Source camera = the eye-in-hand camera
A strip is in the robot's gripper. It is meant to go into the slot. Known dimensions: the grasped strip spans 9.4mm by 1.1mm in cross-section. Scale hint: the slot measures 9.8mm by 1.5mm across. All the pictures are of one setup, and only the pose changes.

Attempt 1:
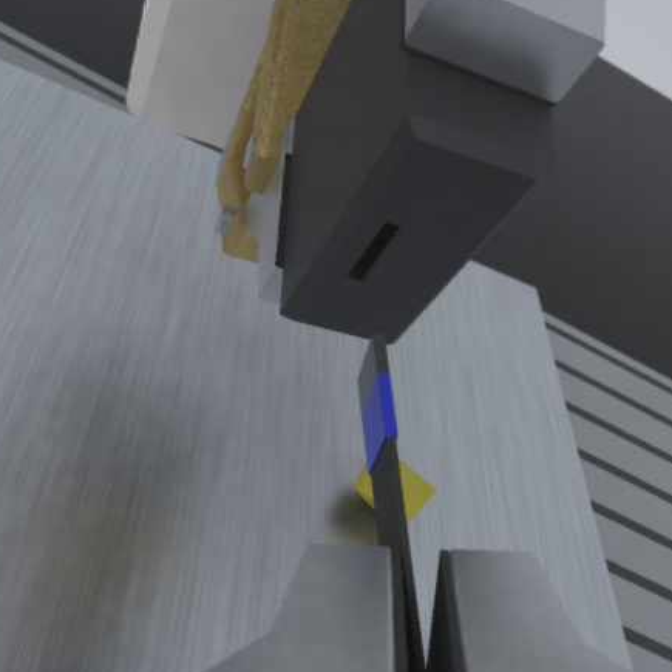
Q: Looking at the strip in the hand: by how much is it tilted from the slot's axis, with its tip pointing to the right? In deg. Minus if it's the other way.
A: -8

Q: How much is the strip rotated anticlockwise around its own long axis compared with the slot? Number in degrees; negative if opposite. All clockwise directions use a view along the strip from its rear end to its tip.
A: +15

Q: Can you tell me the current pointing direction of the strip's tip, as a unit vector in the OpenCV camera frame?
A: [-0.11, -0.92, 0.38]

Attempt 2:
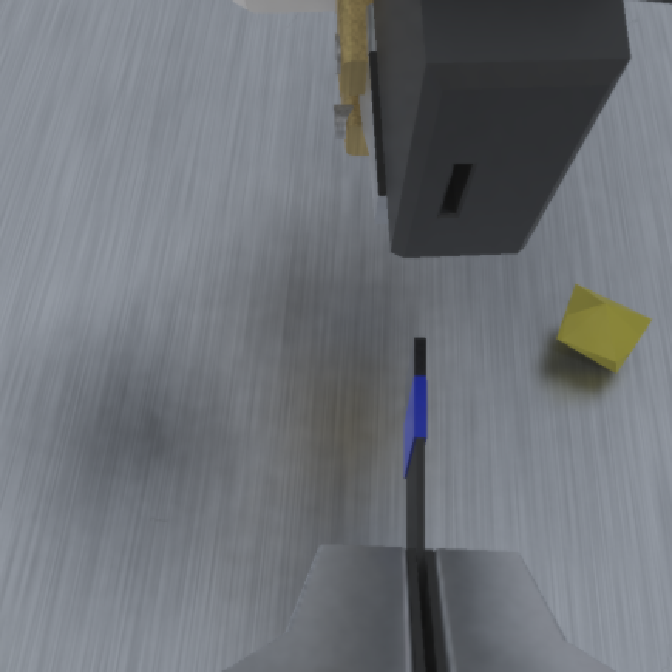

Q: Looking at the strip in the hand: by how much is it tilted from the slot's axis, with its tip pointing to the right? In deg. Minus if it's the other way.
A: +3

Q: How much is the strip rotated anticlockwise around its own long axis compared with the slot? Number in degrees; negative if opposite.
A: -1

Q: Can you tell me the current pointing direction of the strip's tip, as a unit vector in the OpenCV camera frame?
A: [0.03, -0.90, 0.44]

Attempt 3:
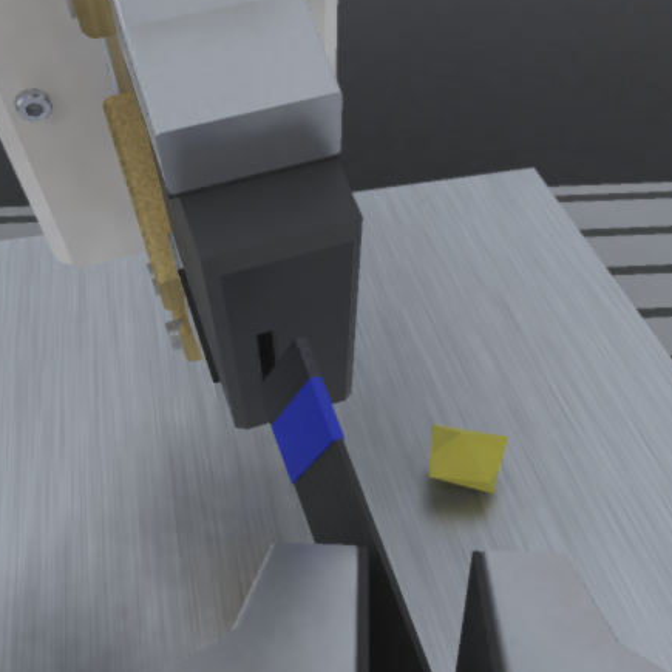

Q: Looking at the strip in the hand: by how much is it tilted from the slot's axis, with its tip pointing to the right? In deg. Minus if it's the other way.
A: 0

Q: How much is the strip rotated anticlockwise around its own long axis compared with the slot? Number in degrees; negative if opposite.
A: -23

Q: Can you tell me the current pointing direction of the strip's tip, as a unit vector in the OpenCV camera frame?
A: [-0.35, -0.89, 0.31]

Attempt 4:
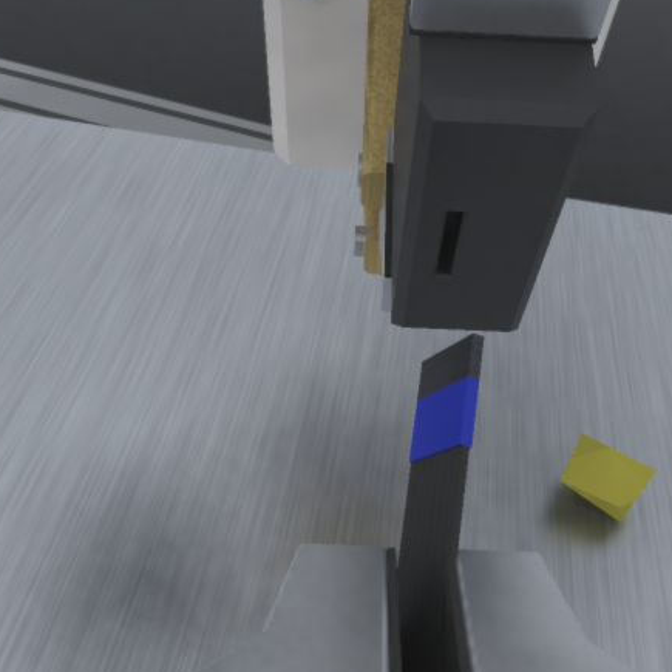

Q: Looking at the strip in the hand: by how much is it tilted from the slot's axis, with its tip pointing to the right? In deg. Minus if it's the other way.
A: +8

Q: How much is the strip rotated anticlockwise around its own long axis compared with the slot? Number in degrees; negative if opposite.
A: -23

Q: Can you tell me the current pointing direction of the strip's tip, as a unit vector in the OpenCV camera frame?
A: [0.14, -0.95, 0.27]

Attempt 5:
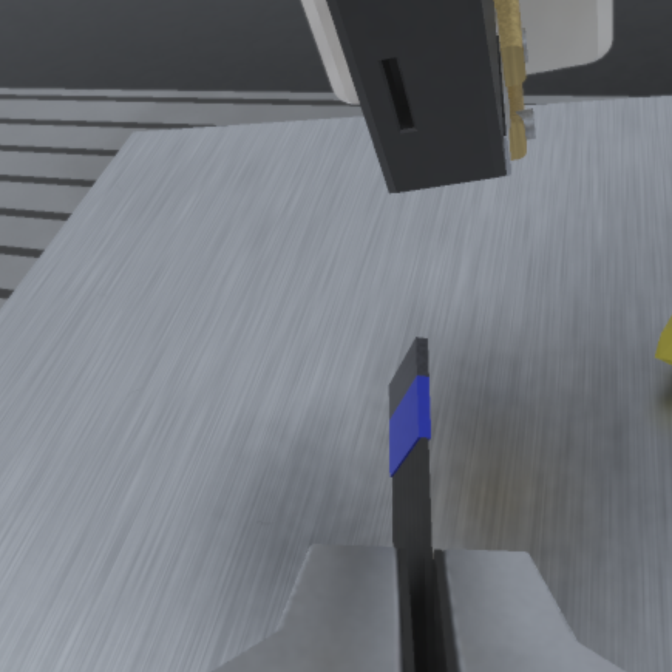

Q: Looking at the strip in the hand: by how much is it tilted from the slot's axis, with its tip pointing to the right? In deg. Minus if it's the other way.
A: -1

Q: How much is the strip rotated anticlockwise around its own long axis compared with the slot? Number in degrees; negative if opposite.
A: -28

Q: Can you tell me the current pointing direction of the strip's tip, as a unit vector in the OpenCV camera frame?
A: [0.00, -0.90, 0.44]

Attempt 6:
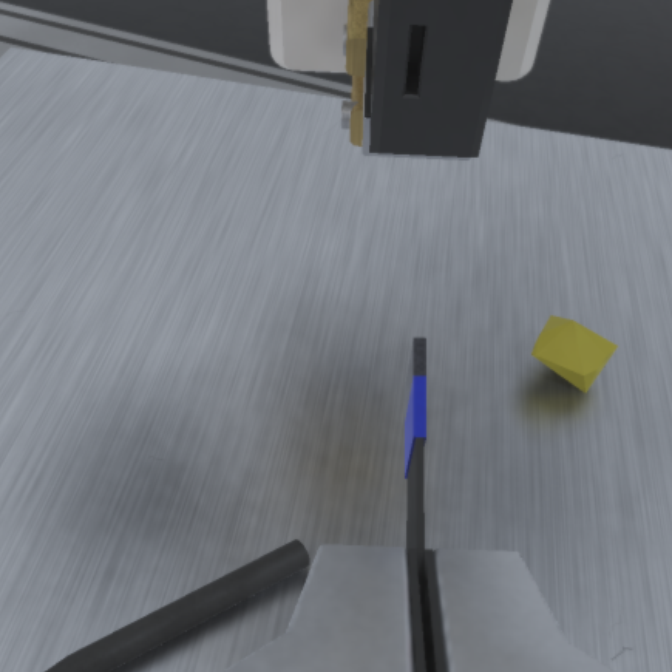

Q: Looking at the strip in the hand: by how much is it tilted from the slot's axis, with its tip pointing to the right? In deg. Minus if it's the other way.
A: 0

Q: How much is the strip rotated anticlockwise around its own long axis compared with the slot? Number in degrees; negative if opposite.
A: 0

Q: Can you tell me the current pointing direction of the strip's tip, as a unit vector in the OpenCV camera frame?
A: [0.03, -0.90, 0.44]

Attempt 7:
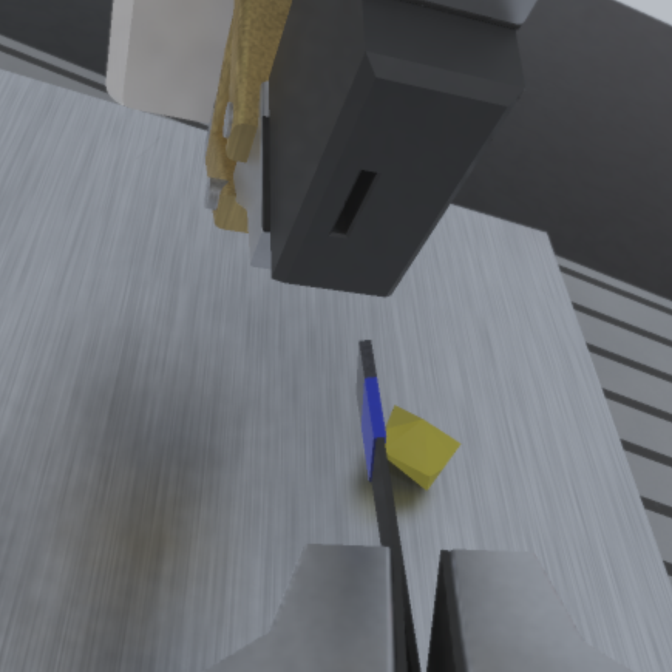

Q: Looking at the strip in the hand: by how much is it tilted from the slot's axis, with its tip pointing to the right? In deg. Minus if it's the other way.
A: -5

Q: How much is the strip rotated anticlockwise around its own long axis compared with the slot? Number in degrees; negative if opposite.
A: +16

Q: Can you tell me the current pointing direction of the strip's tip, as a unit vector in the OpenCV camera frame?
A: [-0.13, -0.88, 0.46]

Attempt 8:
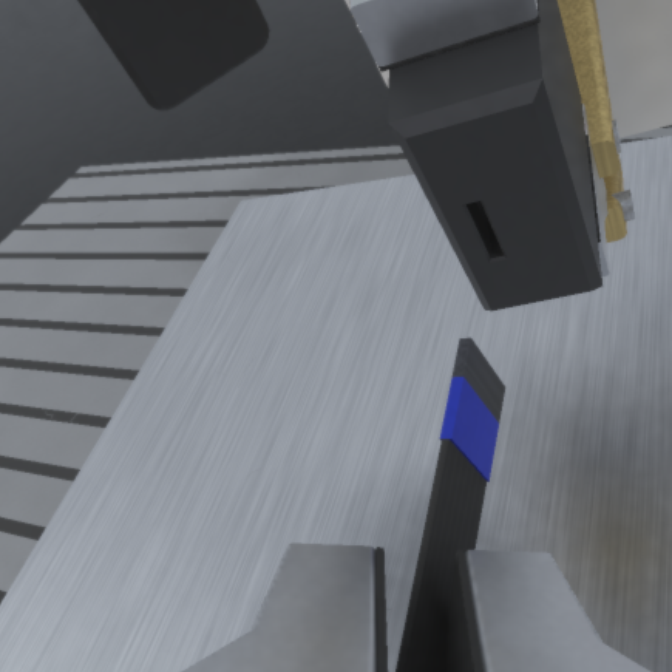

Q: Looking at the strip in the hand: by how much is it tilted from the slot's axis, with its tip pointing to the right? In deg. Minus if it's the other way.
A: +11

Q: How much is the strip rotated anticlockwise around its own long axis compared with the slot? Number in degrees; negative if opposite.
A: +5

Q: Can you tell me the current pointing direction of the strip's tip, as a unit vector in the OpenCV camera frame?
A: [0.22, -0.90, 0.38]
